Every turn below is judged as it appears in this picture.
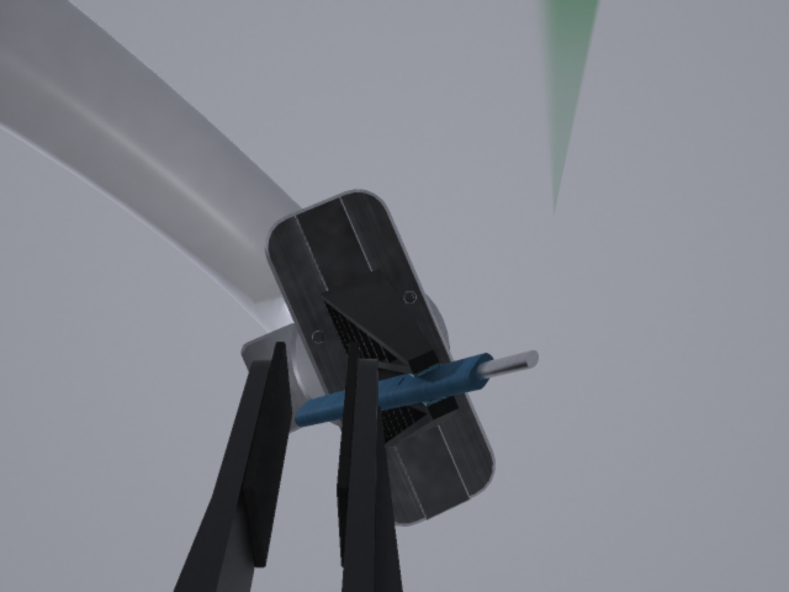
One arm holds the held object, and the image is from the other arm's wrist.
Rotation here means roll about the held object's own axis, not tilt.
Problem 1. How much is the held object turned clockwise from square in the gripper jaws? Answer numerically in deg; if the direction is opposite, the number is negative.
-19
